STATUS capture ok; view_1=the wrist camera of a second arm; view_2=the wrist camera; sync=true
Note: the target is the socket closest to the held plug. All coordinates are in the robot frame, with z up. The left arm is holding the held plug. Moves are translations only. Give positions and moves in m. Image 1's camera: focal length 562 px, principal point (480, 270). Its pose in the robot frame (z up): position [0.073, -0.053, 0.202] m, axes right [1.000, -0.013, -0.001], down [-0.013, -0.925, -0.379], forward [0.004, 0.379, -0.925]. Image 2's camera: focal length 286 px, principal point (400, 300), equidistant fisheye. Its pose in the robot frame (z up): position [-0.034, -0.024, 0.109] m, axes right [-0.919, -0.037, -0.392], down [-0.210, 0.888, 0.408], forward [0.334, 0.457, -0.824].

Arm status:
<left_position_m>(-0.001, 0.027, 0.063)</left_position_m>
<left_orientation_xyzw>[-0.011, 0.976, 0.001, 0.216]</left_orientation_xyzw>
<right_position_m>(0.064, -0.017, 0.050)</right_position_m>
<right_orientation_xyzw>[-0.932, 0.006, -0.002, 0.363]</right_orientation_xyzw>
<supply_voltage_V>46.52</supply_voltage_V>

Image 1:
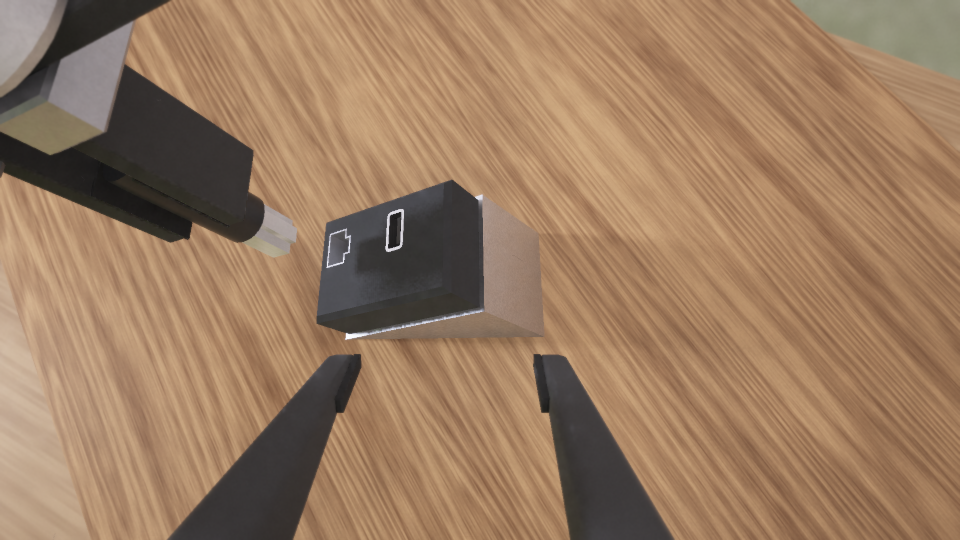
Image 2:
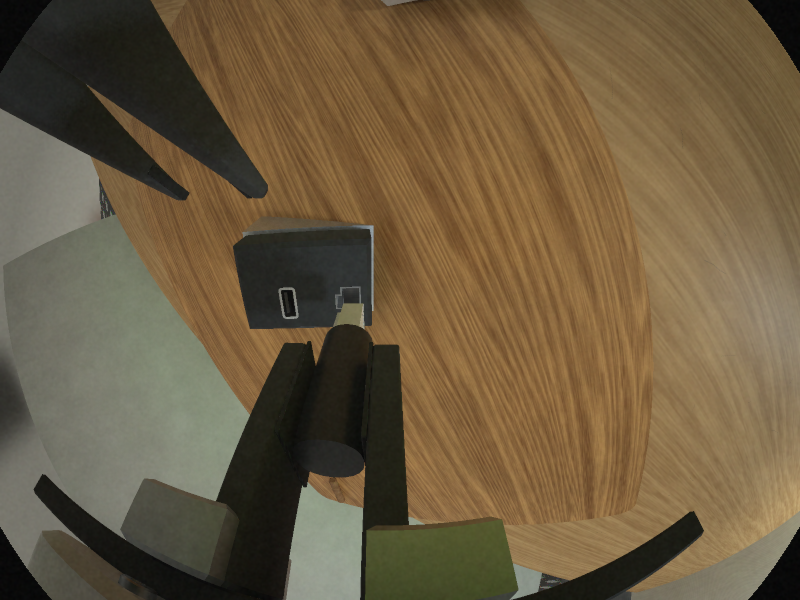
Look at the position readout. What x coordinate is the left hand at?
-0.001 m
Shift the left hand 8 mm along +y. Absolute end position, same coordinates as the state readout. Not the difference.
(-0.001, 0.035, 0.063)
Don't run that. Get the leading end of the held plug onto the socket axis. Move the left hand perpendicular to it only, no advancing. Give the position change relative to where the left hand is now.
(0.001, 0.005, 0.001)
